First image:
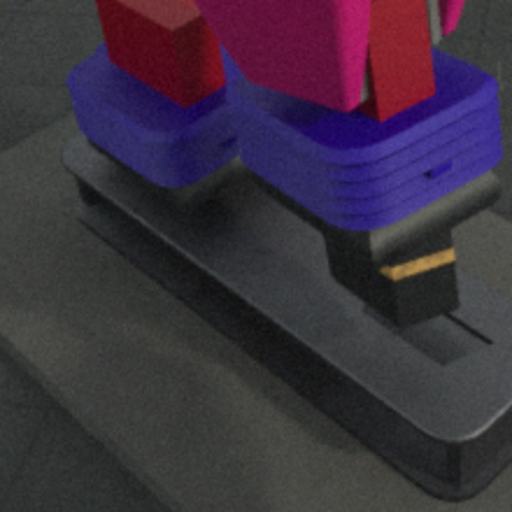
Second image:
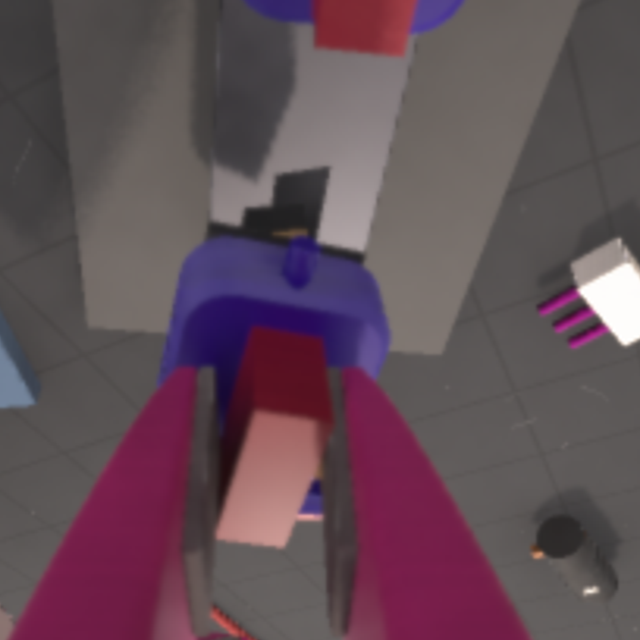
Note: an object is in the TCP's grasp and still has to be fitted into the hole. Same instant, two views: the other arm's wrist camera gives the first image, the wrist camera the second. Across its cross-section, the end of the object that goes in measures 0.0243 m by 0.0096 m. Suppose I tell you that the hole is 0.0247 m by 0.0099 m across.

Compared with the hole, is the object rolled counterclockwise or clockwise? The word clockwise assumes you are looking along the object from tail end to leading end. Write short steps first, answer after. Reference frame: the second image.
Across its leading end, its midline runs from (234, 250) to (283, 260)
Matched to the hole, that would run from (233, 254) to (284, 257)
So it's rolled about 8° clockwise
Final answer: Clockwise
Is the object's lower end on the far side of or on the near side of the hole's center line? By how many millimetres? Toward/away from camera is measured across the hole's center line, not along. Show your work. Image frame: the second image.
The second image: leading end at (259, 255), hole at (295, 218)
The first image: leading end at (388, 291), hole at (420, 322)
Let g be the gap along the axis, d the offset away from the second image's camera, and s the offset to the right in the second image
s ≈ -6.7 mm
In the second image it looks 6.4 mm out along the axis: 0.6 g + 0.8 d + 0.03 s = 6.4
In the first image it looks 5.1 mm out along the axis: 0.67 g - 0.44 d + 0.6 s = 5.1
Solving: g = 12.8 mm, d = -1.3 mm
Final answer: 1.3 mm to the near side
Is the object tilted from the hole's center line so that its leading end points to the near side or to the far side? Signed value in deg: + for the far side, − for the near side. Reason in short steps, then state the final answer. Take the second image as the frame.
If it were straight, the object would be seen about 40° from end-on
It's seen about 31° from end-on
Its tail end leans 40 - 31 = 9° to the near side, so its leading end points to the far side
Final answer: 9
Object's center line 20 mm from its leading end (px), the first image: (372, 189)
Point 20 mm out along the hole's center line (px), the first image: (418, 238)
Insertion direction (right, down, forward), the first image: [0.08, 0.75, 0.65]
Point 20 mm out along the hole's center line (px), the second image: (296, 289)
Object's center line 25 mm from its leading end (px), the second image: (263, 339)
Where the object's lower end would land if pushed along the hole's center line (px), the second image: (260, 212)
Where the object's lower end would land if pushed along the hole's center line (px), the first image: (390, 342)
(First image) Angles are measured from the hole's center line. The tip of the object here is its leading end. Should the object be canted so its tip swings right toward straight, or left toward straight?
Left
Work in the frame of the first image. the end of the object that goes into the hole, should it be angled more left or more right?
left
